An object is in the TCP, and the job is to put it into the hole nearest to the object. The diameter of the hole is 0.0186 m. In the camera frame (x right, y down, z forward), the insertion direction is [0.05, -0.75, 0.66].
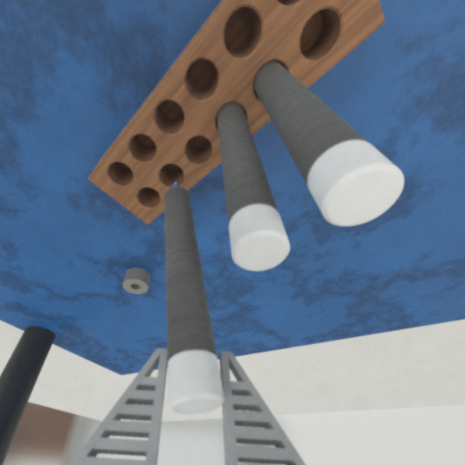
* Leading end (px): [175, 183]
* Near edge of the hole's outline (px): [173, 164]
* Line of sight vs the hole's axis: 28 deg
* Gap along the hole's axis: 8 mm
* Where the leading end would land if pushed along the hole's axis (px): [176, 177]
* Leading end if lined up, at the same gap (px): [170, 181]
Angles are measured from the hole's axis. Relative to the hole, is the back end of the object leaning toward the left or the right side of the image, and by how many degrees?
Toward the right side, 6 degrees
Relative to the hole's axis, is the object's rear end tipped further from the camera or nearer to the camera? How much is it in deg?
5 deg nearer
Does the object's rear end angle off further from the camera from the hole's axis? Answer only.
No
